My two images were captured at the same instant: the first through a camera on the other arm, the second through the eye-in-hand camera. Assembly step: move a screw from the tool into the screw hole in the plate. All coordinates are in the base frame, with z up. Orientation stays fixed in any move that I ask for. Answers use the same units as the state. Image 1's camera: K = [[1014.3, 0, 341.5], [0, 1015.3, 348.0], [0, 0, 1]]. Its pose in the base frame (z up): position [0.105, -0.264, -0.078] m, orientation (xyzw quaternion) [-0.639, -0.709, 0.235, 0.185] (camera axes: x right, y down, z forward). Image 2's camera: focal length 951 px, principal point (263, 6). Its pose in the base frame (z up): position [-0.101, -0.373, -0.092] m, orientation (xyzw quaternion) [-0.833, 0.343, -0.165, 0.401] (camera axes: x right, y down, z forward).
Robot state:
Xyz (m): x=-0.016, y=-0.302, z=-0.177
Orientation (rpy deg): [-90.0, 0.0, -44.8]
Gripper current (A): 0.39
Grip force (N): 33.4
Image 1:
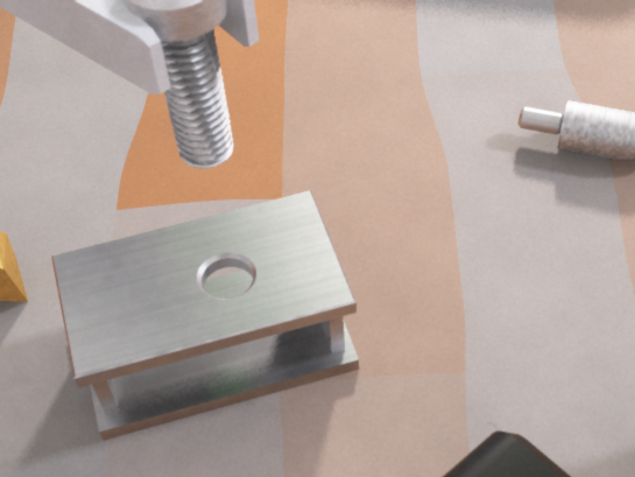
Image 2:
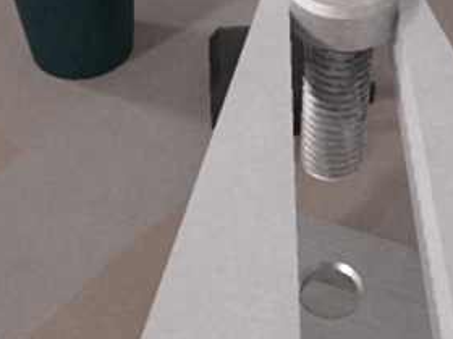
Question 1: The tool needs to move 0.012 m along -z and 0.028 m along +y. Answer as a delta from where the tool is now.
x=0.000, y=0.028, z=-0.012
